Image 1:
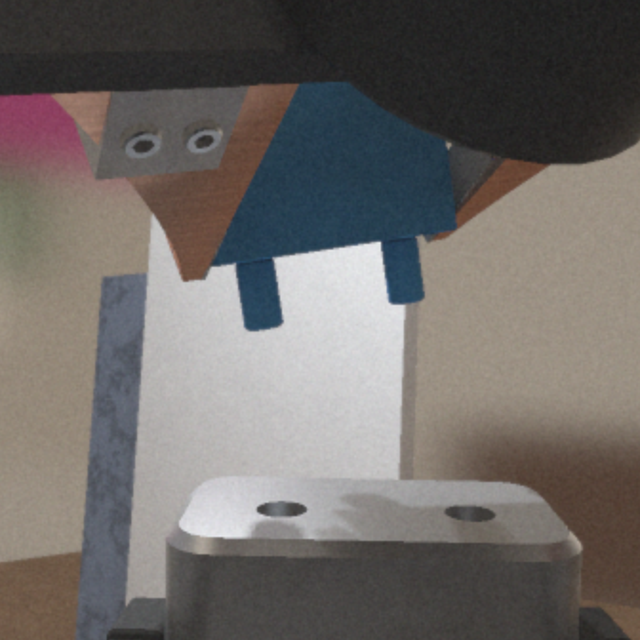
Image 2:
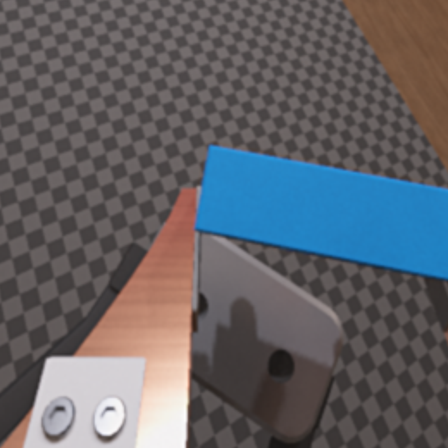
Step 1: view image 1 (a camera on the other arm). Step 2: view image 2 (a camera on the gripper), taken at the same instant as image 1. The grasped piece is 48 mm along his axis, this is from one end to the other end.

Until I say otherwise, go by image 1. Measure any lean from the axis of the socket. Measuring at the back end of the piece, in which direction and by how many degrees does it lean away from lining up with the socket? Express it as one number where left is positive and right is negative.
+9°

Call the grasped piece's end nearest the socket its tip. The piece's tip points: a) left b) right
b

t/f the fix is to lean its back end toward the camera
false

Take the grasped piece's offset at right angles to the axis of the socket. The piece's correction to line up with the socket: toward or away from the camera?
Toward

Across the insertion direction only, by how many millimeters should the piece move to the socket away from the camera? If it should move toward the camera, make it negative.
-32.1 mm

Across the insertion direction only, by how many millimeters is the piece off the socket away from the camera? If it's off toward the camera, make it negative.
+32.1 mm

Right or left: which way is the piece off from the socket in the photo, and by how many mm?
Left, 7.5 mm

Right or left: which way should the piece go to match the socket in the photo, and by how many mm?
Right, 7.5 mm

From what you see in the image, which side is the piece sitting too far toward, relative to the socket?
The left
